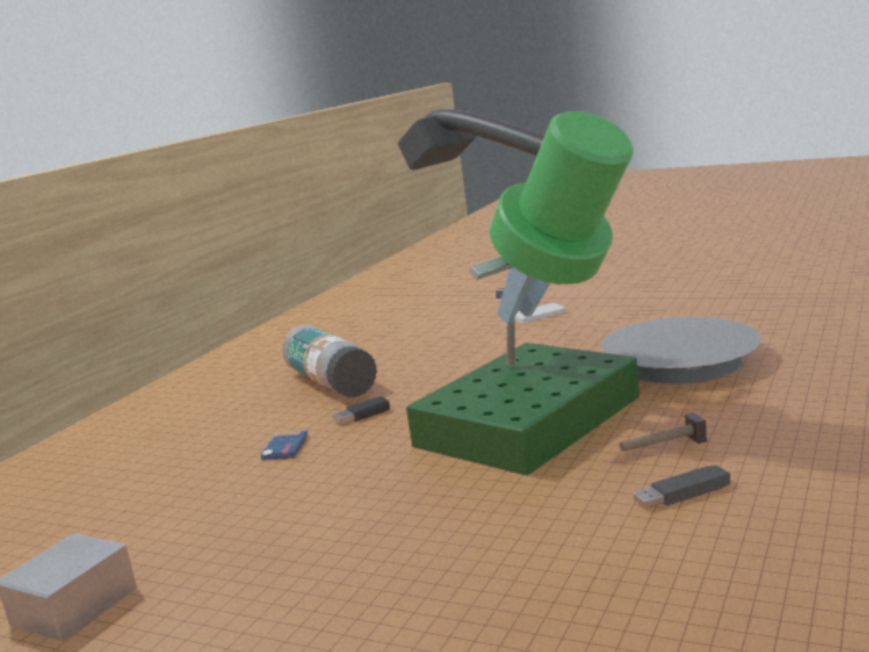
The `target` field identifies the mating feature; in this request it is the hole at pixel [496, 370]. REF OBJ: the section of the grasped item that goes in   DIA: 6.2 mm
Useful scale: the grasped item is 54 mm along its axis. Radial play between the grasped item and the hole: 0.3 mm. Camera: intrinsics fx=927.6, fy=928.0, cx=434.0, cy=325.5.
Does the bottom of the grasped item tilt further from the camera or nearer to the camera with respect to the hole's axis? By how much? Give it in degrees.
9° nearer

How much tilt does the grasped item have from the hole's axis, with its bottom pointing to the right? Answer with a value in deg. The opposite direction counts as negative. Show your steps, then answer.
Bottom at (511, 365)
20 mm back along its center line: (510, 336)
If it were straight, that would be at (508, 337)
The difference has a component of 2.9 px to the right
At about 1.45 px/mm, that's 2.9 / 1.45 = 2.0 mm
Its tail end leans asin(2.0 / 20) = 6° that way, so its bottom points to the left
Answer: -6

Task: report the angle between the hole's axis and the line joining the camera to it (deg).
70

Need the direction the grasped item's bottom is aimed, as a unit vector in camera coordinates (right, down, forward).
[0.03, 0.99, 0.15]

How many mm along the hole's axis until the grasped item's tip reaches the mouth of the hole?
2.5 mm

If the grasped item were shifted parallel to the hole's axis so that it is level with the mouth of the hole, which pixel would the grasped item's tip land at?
(511, 368)
